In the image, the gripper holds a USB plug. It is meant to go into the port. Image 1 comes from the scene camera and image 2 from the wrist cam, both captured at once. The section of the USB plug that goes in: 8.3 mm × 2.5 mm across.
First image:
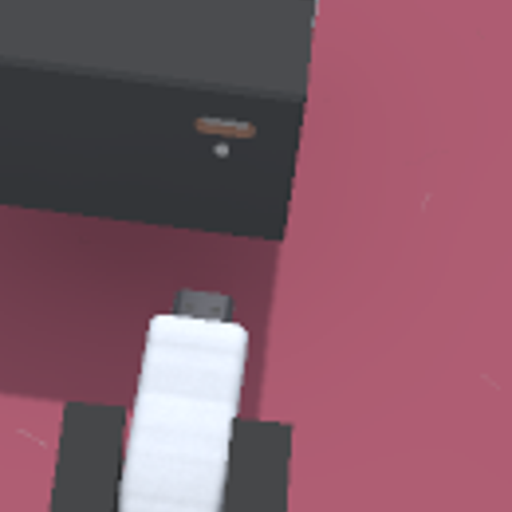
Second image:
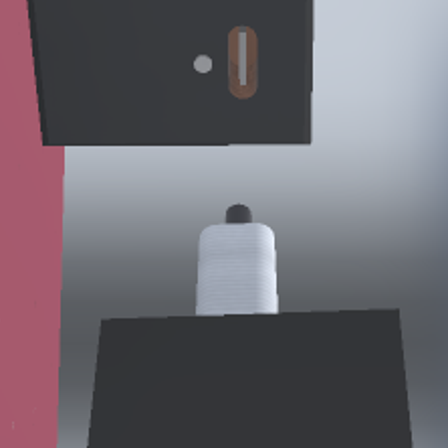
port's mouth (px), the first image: [224, 127]
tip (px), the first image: [205, 297]
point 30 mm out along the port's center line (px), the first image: [207, 278]
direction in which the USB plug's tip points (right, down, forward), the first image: [0.16, -0.65, 0.74]
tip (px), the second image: [240, 239]
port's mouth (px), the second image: [242, 62]
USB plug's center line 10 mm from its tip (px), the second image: [239, 300]
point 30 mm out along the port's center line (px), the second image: [240, 218]
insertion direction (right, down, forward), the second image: [0.00, -0.68, 0.73]
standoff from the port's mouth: 33.6 mm
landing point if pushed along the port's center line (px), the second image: [242, 62]
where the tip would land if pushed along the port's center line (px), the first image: [224, 127]

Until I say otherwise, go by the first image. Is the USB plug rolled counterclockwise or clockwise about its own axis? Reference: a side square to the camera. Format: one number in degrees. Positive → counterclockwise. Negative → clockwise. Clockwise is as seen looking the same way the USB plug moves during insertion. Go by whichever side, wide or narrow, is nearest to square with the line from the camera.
+3.5

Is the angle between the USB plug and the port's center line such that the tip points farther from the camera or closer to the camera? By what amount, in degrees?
0.1 degrees farther

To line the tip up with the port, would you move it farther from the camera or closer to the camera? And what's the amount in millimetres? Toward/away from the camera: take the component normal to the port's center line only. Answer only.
0.0 mm

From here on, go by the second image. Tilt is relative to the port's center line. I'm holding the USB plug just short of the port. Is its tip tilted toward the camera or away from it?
Away from the camera.
